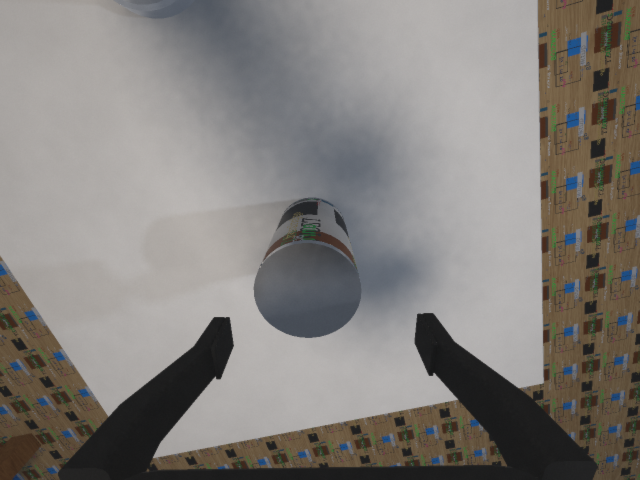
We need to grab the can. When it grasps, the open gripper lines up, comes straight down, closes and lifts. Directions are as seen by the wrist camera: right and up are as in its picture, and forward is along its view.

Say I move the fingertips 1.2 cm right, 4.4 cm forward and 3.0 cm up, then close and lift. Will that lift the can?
No

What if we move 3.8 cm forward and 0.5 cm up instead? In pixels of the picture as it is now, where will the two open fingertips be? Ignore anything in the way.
(248, 307) and (398, 304)

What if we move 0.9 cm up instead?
(232, 315) and (415, 311)

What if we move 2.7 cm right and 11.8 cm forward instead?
(296, 294) and (404, 292)

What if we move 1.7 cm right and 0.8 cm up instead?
(263, 317) and (446, 314)
